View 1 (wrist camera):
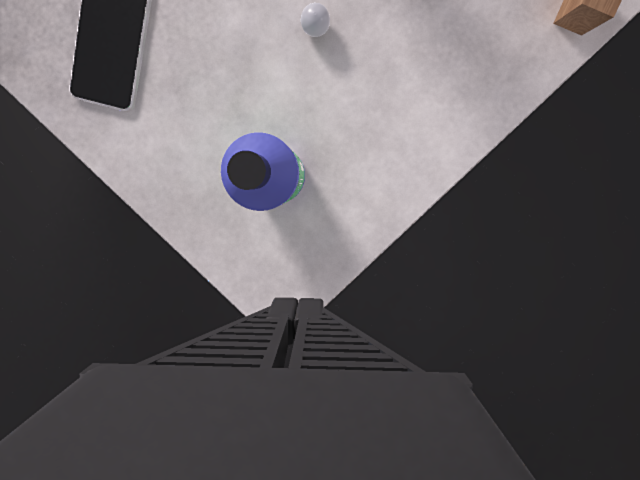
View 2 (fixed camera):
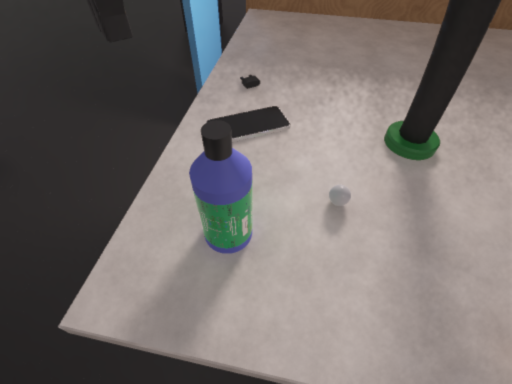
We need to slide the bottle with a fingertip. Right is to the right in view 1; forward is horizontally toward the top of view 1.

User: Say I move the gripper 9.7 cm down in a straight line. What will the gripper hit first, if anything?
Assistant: Nothing
